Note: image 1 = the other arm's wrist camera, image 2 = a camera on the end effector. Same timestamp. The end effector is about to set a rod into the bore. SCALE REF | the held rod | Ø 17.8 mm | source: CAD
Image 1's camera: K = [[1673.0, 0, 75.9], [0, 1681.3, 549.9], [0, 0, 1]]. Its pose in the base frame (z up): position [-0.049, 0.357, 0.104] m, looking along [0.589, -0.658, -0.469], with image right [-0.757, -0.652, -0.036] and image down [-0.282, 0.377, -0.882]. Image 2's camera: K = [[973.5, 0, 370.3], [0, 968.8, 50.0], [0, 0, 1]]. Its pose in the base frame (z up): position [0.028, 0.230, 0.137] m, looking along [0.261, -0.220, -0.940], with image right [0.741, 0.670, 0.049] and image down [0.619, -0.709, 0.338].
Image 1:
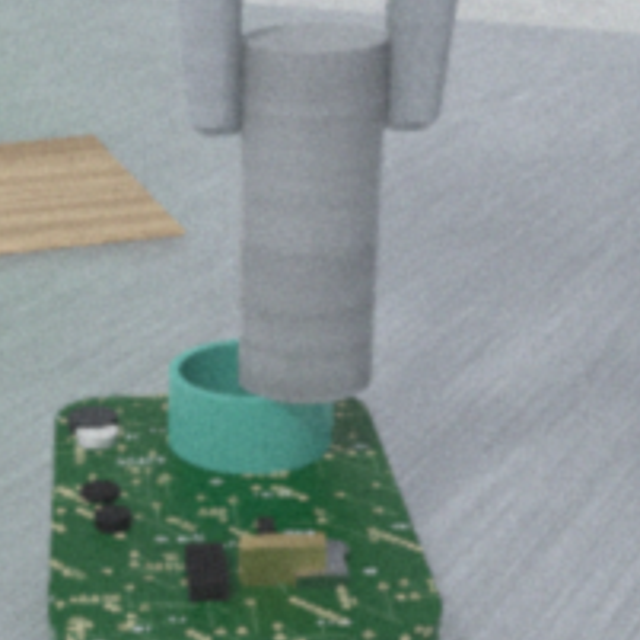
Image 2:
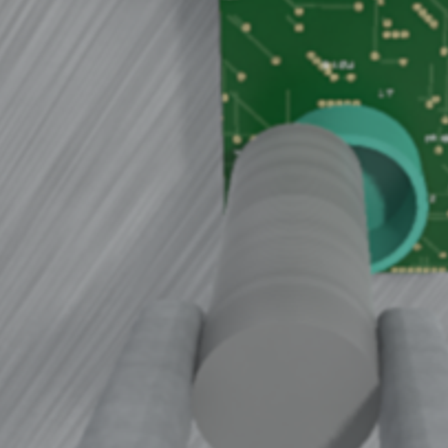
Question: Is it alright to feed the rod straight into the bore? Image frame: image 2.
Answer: Not yet. Move the rod 6.8 mm right and 4.1 mm farther from the camera. Then push it straight in.
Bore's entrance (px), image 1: [250, 368]
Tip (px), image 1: [304, 377]
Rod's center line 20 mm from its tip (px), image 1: [308, 230]
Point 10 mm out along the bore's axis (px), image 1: [251, 298]
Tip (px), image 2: [297, 182]
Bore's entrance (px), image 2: [347, 208]
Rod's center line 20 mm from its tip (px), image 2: [293, 262]
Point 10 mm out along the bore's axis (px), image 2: [349, 246]
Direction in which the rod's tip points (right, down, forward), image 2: [-0.05, -0.34, 0.94]
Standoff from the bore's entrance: 0.1 mm
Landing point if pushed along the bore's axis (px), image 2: [297, 182]
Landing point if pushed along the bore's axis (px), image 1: [304, 378]
